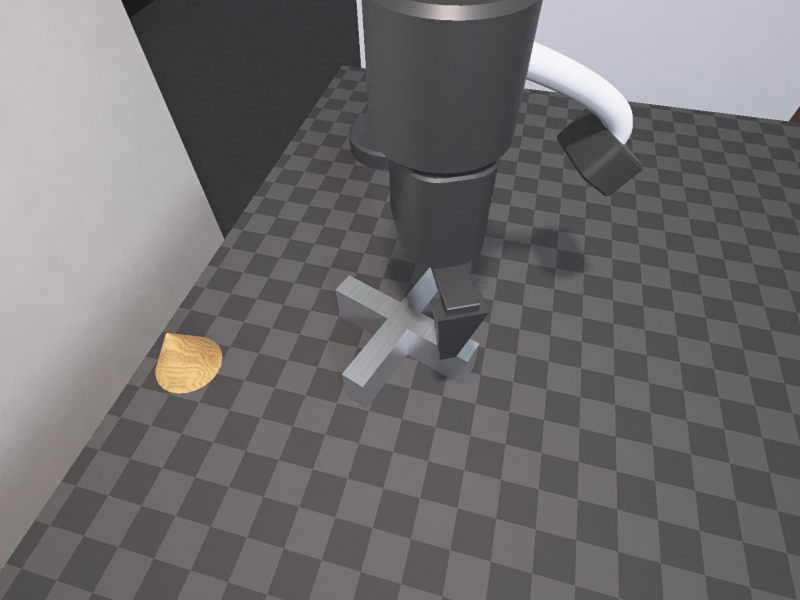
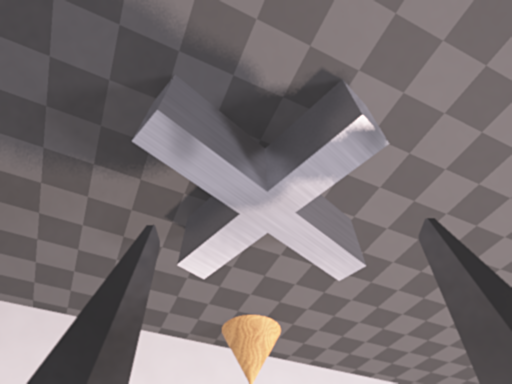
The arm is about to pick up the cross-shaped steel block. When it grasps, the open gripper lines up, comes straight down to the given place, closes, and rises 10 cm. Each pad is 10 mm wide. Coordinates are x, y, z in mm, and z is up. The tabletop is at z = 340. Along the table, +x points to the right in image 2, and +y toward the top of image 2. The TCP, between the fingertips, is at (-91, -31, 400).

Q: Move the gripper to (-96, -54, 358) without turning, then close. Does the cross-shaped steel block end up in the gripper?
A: Yes.
